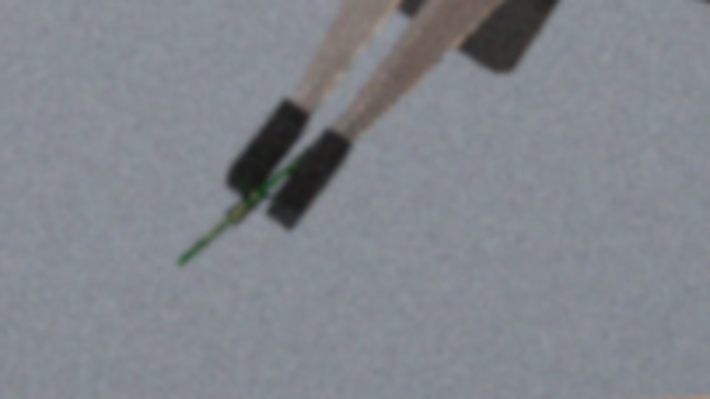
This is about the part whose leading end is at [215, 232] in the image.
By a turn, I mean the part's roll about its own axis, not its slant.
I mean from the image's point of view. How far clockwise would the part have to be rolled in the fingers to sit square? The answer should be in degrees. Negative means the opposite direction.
-12.9
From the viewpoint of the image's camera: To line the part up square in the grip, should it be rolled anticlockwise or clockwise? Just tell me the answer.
Anticlockwise
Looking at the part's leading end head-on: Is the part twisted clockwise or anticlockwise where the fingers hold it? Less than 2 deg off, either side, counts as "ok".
Clockwise
